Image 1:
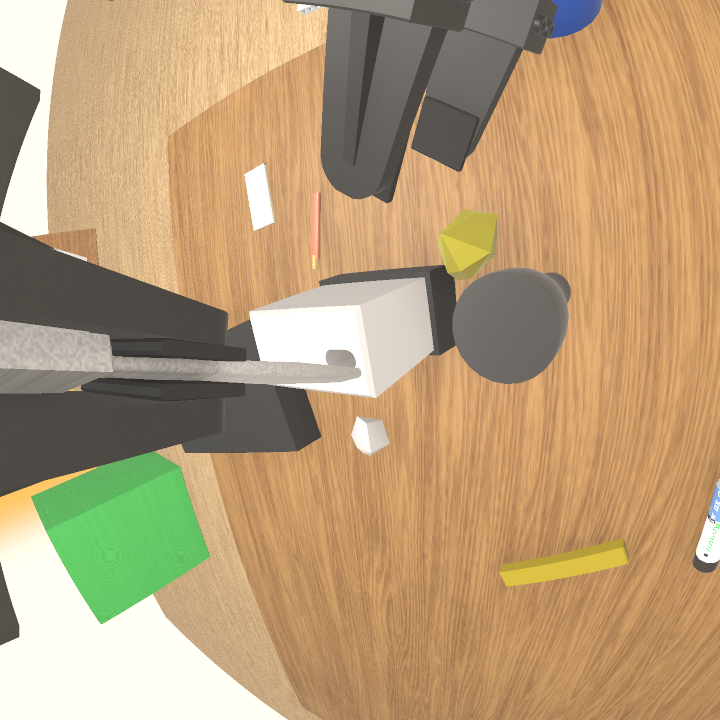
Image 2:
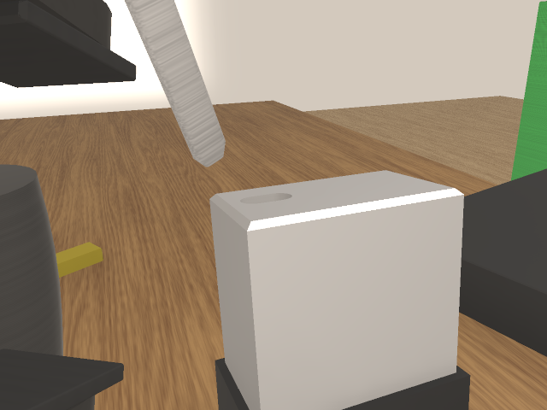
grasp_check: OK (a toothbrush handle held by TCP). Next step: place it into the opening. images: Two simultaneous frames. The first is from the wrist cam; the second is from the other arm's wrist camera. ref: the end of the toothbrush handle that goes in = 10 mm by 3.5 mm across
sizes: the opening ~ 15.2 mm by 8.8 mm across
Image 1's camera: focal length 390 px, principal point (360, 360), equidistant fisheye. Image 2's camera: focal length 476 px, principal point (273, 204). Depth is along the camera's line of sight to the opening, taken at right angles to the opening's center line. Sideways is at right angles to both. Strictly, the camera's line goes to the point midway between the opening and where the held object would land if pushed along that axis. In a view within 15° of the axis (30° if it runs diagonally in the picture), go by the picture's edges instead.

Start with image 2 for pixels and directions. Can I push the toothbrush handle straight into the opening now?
Not yet. Tilt the toothbrush handle's rear end 12° right and 28° away from the camera, pivoting on its leading end. Roll it 14° clockwise, as seen from its rear end. Shift the toothbrush handle 13.6 mm right and 3.6 mm away from the camera. Then push it straight in.

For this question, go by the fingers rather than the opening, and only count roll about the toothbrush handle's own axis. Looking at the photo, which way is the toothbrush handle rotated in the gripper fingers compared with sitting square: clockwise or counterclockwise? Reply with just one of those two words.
counterclockwise

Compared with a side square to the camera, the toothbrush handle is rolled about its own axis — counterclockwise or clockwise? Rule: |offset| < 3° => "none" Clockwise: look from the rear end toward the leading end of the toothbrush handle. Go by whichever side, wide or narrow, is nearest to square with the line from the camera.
counterclockwise
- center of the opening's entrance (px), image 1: (340, 359)
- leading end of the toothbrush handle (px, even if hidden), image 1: (351, 375)
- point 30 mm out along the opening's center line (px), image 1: (288, 390)
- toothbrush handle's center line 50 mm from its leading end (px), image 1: (288, 373)
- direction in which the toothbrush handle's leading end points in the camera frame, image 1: [0.27, 0.04, 0.96]
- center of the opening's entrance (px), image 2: (266, 198)
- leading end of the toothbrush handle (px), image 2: (213, 160)
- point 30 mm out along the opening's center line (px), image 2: (259, 90)
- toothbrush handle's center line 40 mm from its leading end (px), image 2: (156, 16)
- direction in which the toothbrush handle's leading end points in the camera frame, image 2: [0.22, 0.70, 0.68]
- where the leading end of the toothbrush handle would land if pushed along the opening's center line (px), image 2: (218, 205)
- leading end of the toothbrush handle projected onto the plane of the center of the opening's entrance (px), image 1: (370, 362)
